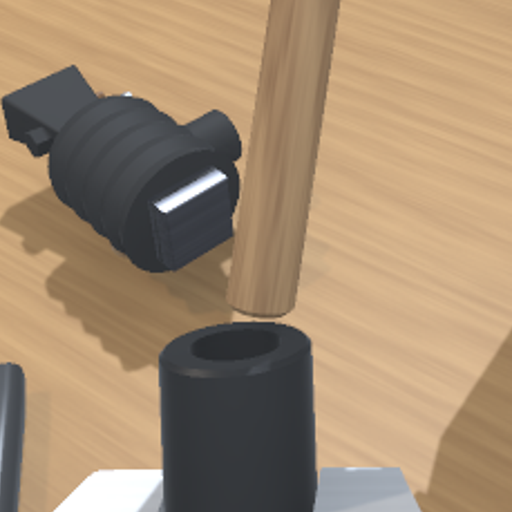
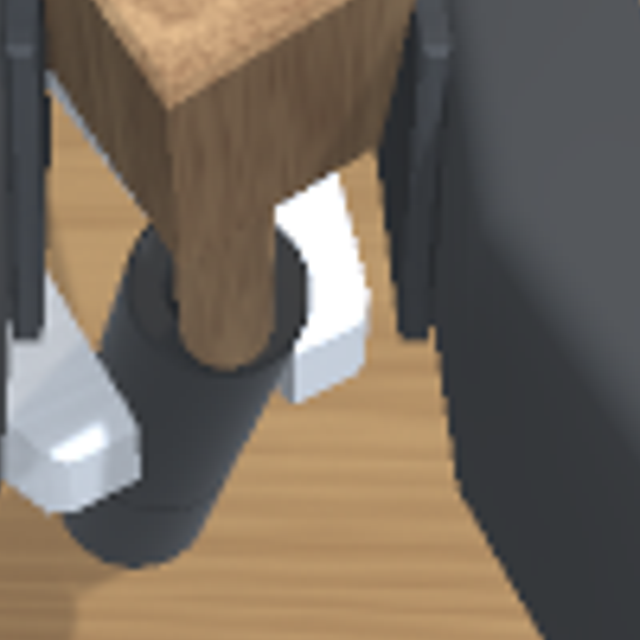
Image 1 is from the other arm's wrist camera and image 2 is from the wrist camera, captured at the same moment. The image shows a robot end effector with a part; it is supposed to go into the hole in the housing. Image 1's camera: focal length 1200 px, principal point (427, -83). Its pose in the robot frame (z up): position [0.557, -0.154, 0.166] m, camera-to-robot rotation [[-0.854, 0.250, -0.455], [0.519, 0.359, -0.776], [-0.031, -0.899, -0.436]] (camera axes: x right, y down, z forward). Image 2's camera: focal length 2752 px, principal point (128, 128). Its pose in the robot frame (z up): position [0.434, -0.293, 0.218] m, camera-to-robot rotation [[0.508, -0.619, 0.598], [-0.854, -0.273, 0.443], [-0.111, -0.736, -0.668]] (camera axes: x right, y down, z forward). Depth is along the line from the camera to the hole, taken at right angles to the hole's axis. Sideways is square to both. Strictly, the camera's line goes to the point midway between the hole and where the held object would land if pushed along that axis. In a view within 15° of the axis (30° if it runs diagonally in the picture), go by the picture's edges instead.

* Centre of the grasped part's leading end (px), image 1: (259, 308)
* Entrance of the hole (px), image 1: (235, 344)
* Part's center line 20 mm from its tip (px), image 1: (295, 67)
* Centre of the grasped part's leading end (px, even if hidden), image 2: (225, 325)
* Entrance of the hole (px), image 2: (219, 285)
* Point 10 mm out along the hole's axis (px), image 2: (244, 224)
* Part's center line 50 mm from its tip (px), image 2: (217, 32)
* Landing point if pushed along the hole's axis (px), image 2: (221, 335)
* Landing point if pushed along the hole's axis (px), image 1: (260, 331)
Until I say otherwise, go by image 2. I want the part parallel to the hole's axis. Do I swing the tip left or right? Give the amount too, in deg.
Left, 6°
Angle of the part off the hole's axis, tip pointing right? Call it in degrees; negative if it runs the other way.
+6
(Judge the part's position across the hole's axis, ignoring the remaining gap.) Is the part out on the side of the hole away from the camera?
No
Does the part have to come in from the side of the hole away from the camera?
No
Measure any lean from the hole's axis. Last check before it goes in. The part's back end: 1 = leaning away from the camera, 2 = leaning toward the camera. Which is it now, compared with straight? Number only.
2
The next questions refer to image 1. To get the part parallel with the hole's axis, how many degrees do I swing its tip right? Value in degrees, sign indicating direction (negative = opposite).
+11
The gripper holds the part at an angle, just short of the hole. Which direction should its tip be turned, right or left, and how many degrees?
Right, 11 degrees
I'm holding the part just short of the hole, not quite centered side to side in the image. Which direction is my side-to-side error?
Rightward.
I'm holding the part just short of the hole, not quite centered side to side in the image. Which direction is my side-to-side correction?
Leftward.
